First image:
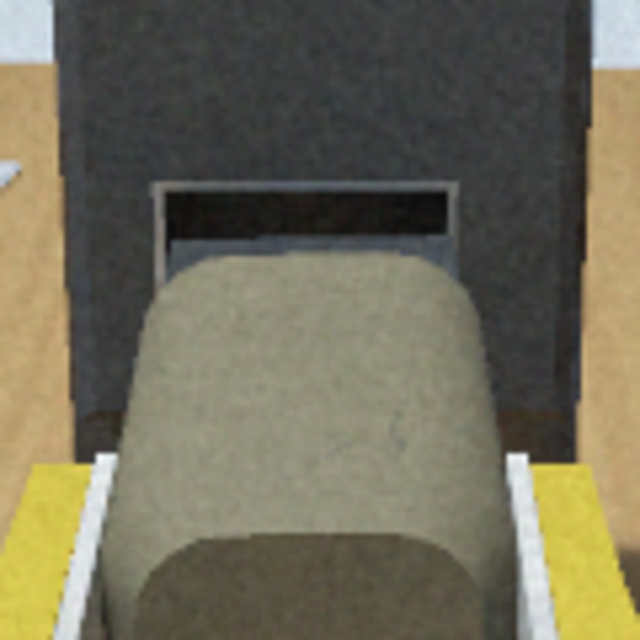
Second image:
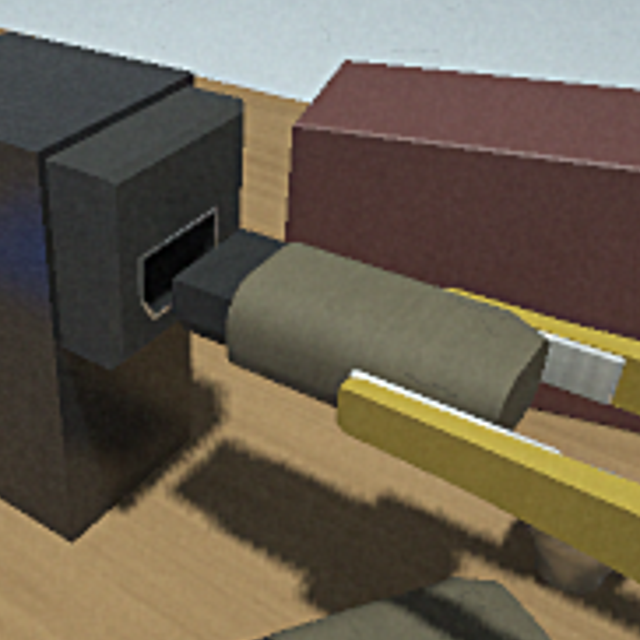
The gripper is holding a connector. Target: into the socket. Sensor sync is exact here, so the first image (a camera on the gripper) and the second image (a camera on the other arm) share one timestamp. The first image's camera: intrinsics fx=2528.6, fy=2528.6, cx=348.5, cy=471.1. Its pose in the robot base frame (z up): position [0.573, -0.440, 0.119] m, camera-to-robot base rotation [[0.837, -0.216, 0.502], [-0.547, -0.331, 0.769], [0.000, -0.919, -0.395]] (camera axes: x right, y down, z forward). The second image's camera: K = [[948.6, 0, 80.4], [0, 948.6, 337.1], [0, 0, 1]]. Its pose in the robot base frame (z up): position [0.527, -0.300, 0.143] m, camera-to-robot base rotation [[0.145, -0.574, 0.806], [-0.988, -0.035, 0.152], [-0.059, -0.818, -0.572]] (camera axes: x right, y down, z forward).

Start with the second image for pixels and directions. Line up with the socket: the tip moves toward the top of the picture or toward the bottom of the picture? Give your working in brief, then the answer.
Tip at [207, 281], socket at [179, 266]
Gap along the axis ≈ 5.2 mm
Pushed straight in, it lands at [181, 272]
Its miss has a component of 4.6 px toward the bottom of the picture
Scale that way ≈ 5.91 px/mm
Offset = 4.6 / 5.91 = 0.8 mm
=> Up

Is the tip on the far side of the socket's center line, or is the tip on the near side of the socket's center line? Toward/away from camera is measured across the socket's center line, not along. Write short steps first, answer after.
The second image: tip at [207, 281], socket at [179, 266]
The first image: tip at [313, 314], socket at [305, 271]
Let g be the gap along the axis, d the offset away from the second image's camera, and s the offset downward in the second image
s ≈ 0.8 mm
In the second image it looks 5.2 mm out along the axis: 0.86 g + 0.51 d = 5.2
In the first image it looks 0.7 mm across the axis (right is positive): 0.83 d - 0.56 s = 0.7
Solving: g = 5.2 mm, d = 1.4 mm
=> Far side

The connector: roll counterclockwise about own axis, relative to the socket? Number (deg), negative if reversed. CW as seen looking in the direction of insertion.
1
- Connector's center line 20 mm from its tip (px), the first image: [312, 420]
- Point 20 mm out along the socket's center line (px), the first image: [302, 370]
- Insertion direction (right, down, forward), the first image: [0.00, -0.40, 0.92]
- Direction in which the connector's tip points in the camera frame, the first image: [-0.01, -0.39, 0.92]
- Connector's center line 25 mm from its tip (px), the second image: [342, 331]
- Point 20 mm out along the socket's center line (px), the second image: [282, 304]
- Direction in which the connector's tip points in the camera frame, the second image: [-0.75, -0.34, 0.56]
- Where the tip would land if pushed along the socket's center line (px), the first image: [314, 290]

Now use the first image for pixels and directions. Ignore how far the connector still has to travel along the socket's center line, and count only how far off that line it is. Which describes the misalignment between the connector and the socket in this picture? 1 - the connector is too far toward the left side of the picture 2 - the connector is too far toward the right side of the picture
2

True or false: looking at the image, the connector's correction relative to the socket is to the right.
False
